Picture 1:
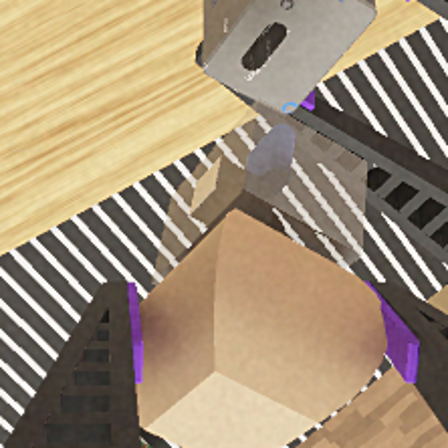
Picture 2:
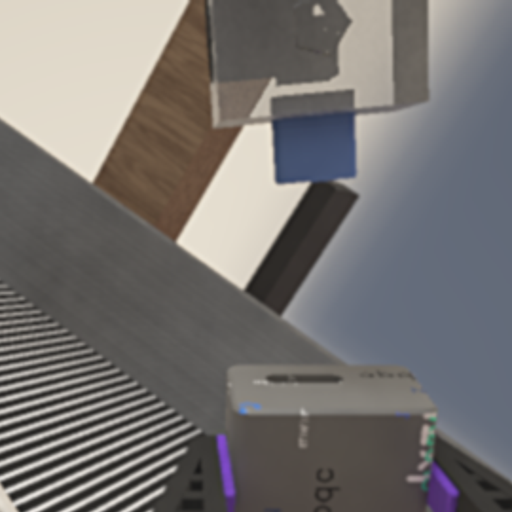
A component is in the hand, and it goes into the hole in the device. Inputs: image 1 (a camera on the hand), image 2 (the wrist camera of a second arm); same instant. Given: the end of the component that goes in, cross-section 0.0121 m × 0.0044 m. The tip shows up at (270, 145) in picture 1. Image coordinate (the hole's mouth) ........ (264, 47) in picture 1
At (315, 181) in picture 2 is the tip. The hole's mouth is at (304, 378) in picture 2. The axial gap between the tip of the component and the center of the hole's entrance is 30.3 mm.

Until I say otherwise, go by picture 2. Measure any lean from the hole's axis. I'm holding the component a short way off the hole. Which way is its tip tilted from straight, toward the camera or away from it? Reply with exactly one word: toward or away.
toward

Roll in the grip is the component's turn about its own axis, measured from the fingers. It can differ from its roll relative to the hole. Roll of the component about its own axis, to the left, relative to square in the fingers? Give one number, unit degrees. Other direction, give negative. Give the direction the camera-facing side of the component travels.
27.9

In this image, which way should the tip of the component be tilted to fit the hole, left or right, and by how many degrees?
Left, 5.9 degrees

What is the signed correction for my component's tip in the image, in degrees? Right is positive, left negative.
-5.9°
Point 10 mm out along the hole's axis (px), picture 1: (265, 77)
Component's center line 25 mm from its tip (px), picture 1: (255, 244)
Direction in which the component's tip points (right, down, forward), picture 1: [0.19, -0.76, 0.62]
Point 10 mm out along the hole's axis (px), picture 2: (307, 317)
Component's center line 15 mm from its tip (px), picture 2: (311, 71)
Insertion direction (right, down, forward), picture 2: [0.00, 0.92, 0.40]
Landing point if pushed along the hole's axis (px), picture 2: (305, 378)
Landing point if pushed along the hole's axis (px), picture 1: (264, 46)

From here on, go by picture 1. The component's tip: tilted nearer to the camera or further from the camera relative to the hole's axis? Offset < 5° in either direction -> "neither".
neither

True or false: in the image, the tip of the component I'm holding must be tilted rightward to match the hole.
False
